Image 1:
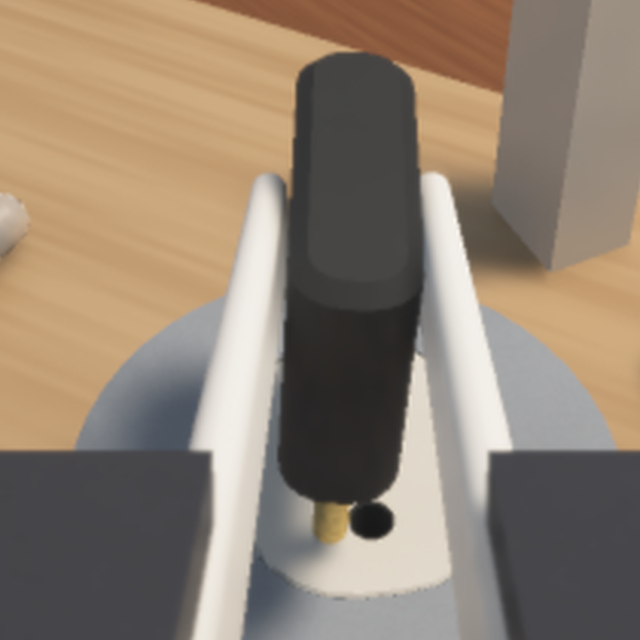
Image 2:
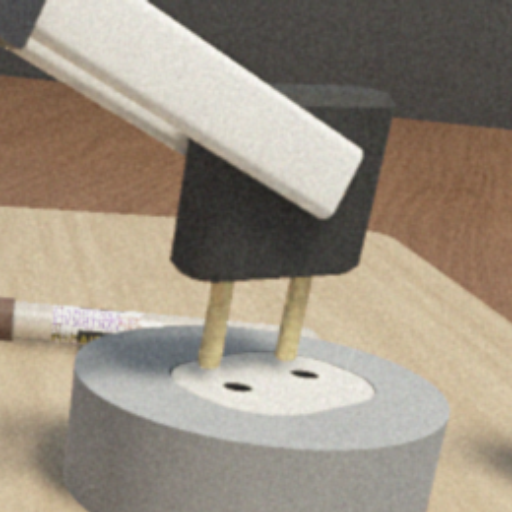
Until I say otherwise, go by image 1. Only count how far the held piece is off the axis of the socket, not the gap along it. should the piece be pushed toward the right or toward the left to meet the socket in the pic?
toward the right
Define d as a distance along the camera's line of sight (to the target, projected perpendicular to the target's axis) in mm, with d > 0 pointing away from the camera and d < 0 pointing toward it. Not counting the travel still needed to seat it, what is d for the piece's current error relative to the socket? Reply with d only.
-3.7
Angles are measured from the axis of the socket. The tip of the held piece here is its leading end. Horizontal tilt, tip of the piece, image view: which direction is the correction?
Right
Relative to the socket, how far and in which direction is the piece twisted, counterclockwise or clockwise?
It's twisted 7.9° clockwise.
